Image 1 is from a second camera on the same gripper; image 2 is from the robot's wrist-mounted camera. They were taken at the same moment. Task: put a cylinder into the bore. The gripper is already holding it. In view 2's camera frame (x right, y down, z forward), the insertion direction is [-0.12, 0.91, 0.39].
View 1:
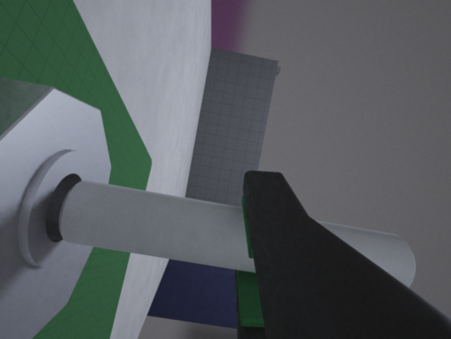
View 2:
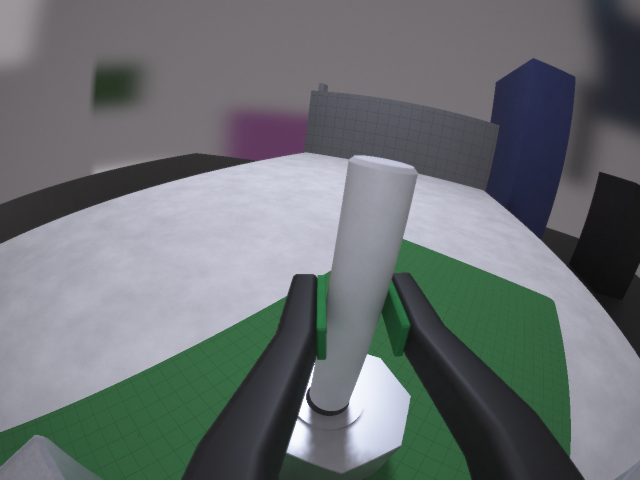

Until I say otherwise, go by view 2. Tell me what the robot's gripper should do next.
It's lined up and straight, so slide it straight in.
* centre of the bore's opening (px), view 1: [66, 207]
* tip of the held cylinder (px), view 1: [74, 210]
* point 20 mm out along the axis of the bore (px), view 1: [138, 219]
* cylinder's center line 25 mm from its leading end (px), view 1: [163, 224]
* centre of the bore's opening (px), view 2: [328, 397]
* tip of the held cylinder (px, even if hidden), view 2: [329, 395]
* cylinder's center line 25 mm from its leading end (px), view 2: [339, 360]
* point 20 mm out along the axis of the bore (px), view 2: [335, 371]
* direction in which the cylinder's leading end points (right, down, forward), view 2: [-0.12, 0.91, 0.39]
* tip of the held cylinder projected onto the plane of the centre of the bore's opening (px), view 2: [328, 397]
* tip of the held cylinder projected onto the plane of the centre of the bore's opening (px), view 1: [66, 208]
